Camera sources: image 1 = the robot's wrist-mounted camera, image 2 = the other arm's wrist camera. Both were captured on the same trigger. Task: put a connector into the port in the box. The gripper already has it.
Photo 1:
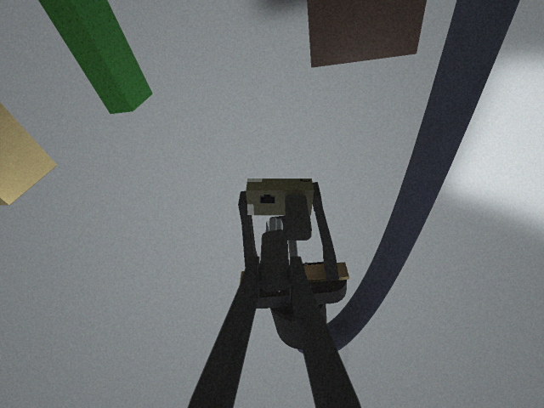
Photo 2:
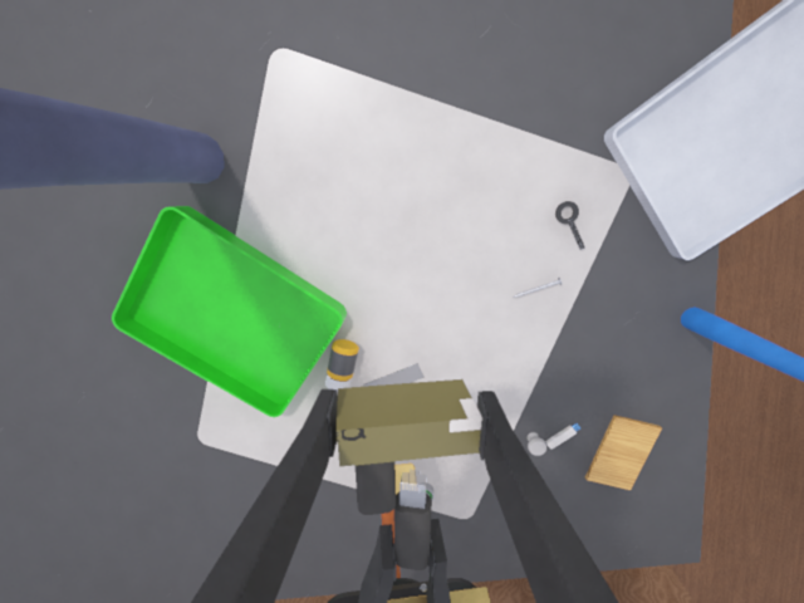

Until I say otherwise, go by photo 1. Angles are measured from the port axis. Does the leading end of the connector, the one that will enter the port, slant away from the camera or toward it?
away
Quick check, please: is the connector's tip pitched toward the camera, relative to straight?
No
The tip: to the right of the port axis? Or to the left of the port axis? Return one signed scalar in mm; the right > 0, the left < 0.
6.1
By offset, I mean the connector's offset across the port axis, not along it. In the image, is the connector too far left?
No
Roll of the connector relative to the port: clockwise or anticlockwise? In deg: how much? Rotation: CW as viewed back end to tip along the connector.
16° anticlockwise
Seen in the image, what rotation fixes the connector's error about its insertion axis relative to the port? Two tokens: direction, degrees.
clockwise 16
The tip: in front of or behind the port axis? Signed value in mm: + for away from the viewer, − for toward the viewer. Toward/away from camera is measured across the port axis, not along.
0.1
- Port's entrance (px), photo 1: [267, 199]
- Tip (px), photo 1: [274, 222]
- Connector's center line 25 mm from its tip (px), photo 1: [274, 246]
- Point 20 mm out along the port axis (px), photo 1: [266, 215]
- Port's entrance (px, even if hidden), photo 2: [427, 428]
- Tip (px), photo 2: [413, 478]
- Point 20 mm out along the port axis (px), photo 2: [426, 463]
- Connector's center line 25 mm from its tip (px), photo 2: [412, 515]
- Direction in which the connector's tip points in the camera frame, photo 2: [0.00, -0.92, -0.40]
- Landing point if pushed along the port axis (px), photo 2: [414, 430]
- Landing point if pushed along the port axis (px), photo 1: [274, 200]
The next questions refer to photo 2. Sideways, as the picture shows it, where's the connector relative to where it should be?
Too far left
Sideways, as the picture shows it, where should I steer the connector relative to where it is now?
Further right
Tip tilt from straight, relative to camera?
2° toward the camera.
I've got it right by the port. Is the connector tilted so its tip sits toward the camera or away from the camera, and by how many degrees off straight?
Tip toward the camera, 2°
